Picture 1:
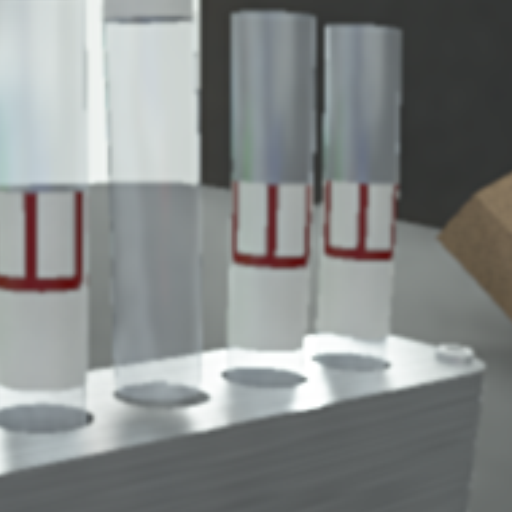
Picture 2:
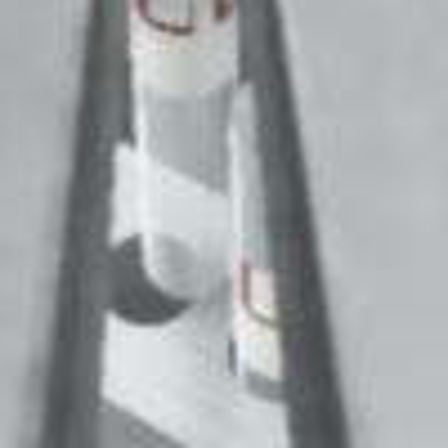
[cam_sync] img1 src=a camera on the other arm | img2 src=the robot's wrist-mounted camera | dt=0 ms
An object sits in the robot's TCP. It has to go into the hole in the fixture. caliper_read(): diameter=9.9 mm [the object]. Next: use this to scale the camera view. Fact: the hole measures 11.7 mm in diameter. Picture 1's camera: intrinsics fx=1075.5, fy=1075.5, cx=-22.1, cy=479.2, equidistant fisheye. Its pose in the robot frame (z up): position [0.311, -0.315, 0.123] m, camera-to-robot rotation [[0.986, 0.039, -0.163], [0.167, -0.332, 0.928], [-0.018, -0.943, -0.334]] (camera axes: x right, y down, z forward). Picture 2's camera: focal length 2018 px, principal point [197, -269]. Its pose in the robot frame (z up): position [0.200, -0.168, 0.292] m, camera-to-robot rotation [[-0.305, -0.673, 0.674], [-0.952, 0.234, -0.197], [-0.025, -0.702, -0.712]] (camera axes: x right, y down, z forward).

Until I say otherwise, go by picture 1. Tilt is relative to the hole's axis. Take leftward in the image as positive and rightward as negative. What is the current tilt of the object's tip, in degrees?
-2°
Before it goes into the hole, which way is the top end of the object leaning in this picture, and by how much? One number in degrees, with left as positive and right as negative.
2°
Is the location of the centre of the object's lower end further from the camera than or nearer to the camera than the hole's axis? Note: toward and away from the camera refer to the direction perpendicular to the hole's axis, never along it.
nearer
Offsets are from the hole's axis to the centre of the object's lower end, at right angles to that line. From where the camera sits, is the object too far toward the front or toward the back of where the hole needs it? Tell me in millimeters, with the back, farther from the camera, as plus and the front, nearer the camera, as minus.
-5 mm
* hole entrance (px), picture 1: [162, 395]
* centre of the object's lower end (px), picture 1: [158, 390]
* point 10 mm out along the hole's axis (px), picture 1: [164, 311]
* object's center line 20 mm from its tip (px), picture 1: [155, 212]
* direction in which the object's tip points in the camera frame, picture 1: [0.05, 0.94, 0.33]
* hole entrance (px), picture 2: [148, 278]
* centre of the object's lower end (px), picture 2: [190, 261]
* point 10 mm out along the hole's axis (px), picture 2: [144, 231]
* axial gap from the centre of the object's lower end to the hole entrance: 2 mm
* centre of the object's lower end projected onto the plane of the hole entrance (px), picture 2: [190, 270]
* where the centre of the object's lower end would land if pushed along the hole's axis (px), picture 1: [157, 405]
